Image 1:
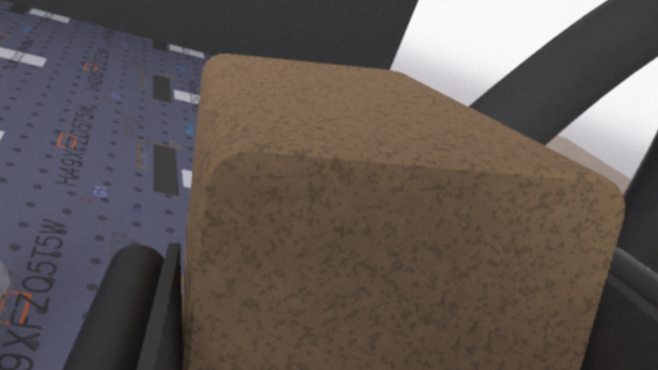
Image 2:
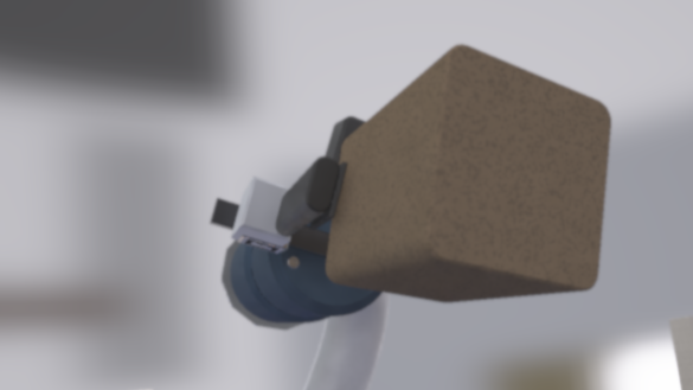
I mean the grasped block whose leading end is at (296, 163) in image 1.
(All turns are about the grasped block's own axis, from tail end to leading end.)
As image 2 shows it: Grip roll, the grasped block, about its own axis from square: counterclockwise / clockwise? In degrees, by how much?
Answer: Counterclockwise, 6°
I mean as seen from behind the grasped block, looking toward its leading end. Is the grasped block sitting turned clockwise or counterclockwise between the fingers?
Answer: Clockwise
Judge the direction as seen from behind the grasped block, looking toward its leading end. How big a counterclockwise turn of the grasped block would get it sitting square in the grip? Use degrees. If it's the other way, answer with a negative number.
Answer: 6
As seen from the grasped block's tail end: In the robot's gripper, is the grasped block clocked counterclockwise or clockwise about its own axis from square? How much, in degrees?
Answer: Clockwise, 6°
